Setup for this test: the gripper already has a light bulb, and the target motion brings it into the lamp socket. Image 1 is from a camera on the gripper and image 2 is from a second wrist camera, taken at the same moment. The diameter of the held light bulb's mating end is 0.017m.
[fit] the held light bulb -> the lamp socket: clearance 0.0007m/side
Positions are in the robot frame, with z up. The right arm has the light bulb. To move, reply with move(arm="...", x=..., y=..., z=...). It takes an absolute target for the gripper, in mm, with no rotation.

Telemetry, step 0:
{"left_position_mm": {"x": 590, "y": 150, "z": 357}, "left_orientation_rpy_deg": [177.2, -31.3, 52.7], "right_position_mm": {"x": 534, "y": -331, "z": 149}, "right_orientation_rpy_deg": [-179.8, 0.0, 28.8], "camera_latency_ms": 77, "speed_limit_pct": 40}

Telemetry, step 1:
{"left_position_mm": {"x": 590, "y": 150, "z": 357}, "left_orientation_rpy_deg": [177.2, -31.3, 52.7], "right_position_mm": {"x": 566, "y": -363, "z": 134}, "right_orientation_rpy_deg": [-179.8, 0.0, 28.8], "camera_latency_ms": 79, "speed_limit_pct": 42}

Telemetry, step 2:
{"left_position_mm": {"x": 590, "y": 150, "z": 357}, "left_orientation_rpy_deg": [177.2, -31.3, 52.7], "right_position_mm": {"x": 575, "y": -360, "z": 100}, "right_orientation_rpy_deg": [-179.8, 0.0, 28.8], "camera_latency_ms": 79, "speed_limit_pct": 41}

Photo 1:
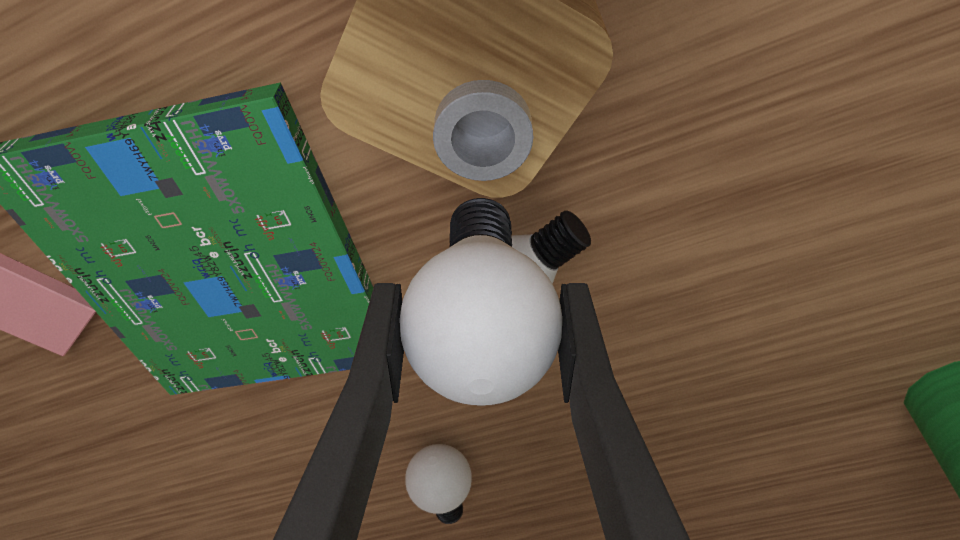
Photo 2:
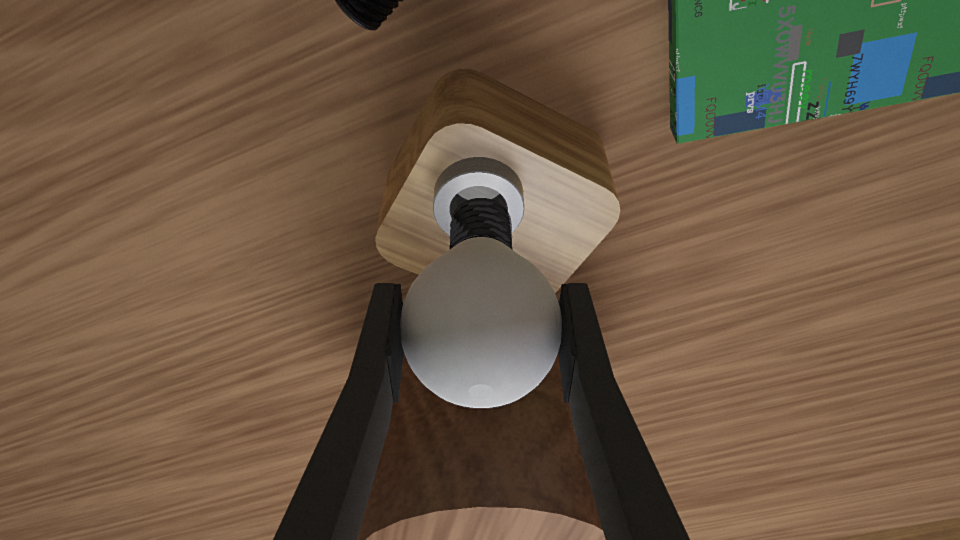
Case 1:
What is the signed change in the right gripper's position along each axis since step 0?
{"x": 41, "y": -29, "z": -49}
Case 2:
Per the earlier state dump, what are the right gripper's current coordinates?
{"x": 575, "y": -360, "z": 100}
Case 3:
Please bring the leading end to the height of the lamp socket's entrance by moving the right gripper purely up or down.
move(arm="right", x=575, y=-360, z=78)
